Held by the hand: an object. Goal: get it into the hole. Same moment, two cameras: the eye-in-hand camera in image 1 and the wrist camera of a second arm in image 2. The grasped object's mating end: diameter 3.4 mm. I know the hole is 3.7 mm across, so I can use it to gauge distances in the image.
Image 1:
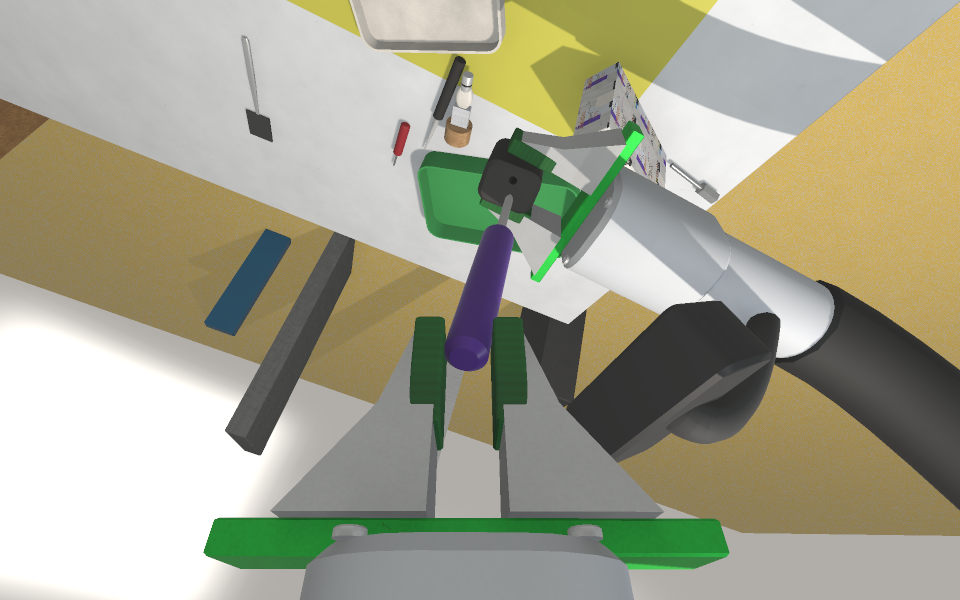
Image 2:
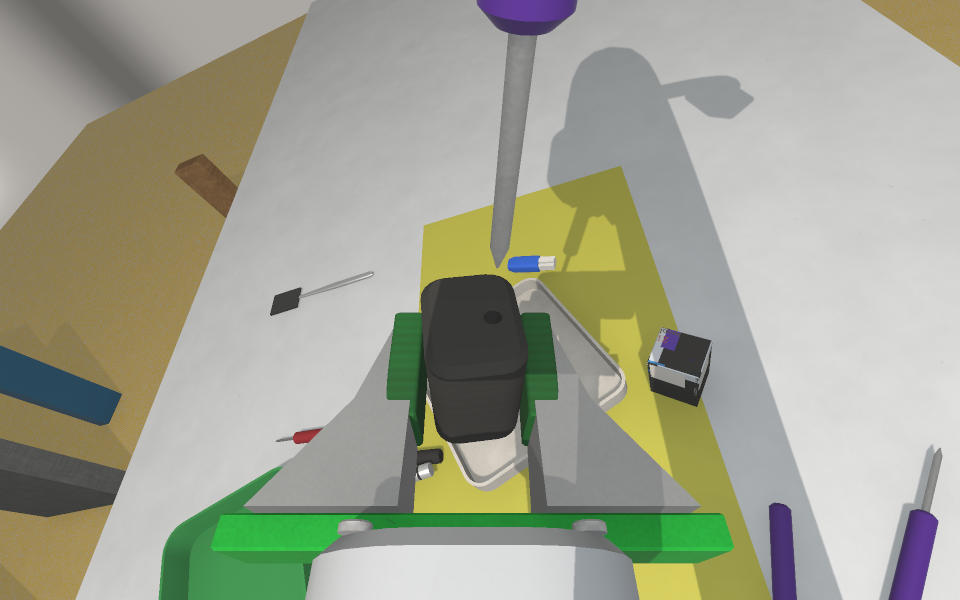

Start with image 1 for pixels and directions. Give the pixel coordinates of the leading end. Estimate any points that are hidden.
(510, 194)

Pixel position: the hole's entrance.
(512, 180)

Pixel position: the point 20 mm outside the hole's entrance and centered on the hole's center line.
(507, 199)

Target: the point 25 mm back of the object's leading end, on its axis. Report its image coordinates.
(503, 219)

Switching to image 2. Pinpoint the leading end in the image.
(497, 267)

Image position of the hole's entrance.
(492, 316)

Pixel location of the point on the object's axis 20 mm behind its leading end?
(507, 172)

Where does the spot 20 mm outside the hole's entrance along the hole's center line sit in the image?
(496, 245)

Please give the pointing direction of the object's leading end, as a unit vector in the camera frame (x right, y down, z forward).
[-0.03, 0.65, 0.76]

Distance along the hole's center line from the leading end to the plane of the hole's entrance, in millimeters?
15.3 mm

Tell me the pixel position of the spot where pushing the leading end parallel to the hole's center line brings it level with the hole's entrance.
(494, 318)

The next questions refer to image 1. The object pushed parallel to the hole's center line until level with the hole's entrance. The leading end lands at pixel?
(514, 180)

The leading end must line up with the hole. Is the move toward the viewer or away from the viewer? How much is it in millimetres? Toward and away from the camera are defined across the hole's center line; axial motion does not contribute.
0.2 mm away

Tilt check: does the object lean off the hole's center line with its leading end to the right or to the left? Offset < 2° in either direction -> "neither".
neither

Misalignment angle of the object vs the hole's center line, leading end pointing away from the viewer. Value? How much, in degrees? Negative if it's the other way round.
2

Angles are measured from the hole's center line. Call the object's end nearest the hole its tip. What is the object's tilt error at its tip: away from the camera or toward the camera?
The tip is off by 2° away from the camera.

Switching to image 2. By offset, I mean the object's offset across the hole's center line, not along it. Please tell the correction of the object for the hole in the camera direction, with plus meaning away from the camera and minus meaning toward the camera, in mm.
+0.7 mm
